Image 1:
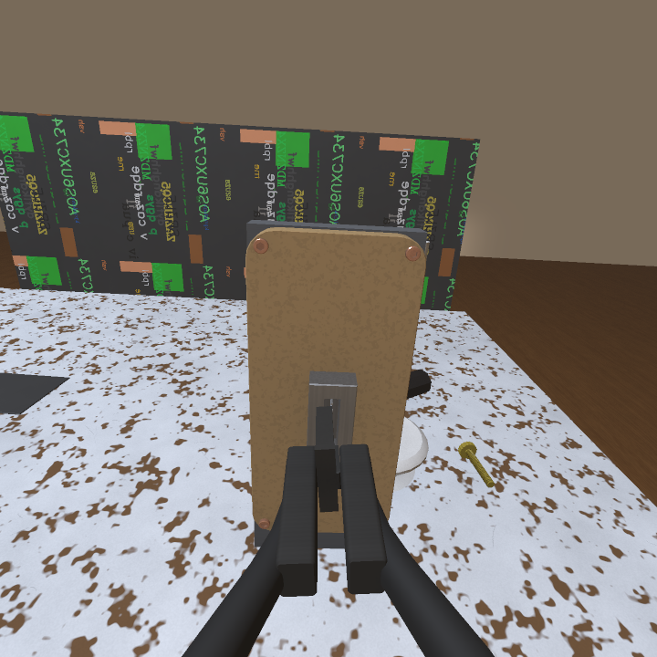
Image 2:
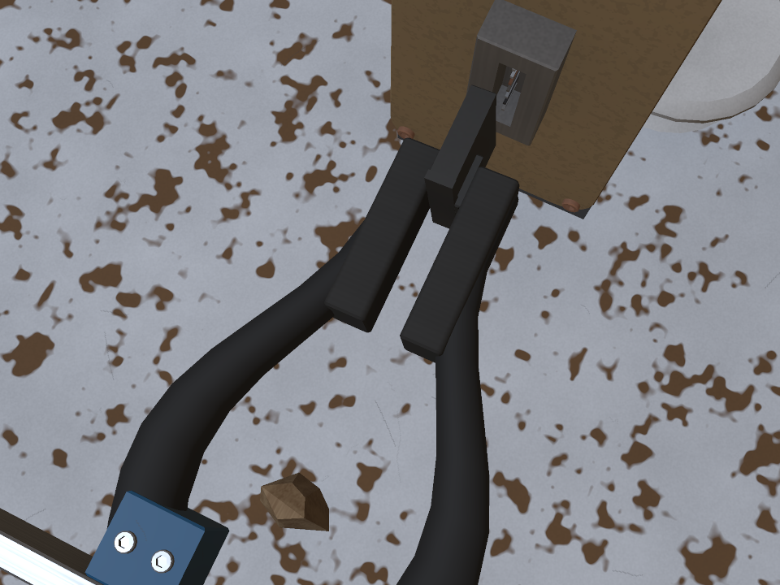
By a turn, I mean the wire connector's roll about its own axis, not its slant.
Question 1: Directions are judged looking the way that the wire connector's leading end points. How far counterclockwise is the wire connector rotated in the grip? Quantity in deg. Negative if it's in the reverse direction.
2
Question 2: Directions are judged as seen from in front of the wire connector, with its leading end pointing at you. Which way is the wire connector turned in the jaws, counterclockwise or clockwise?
clockwise
